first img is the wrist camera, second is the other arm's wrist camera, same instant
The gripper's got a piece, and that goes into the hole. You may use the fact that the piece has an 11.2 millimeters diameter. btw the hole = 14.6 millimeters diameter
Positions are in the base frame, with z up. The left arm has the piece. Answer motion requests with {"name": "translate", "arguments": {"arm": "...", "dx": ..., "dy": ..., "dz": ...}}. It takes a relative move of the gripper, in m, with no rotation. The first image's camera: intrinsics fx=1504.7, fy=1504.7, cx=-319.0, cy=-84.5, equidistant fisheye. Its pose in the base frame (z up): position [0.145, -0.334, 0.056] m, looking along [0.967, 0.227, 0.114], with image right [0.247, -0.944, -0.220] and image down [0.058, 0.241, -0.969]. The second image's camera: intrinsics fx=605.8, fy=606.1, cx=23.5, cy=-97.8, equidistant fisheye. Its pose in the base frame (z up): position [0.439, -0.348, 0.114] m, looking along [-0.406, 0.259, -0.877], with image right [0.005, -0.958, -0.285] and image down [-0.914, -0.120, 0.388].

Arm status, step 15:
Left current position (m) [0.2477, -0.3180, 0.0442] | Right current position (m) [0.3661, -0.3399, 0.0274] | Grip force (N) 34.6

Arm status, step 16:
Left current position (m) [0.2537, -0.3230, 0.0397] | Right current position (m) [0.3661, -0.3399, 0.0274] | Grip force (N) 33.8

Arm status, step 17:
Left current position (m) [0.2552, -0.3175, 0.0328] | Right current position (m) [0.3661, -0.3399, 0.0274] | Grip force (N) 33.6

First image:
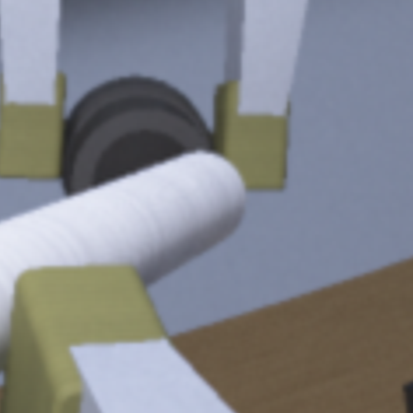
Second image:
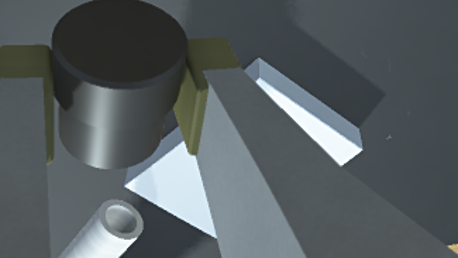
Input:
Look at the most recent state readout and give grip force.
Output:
33.6 N

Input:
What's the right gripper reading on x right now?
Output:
0.3661 m

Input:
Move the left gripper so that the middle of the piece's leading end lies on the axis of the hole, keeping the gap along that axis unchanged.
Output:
{"name": "translate", "arguments": {"arm": "left", "dx": 0.0002, "dy": 0.0053, "dz": -0.0026}}
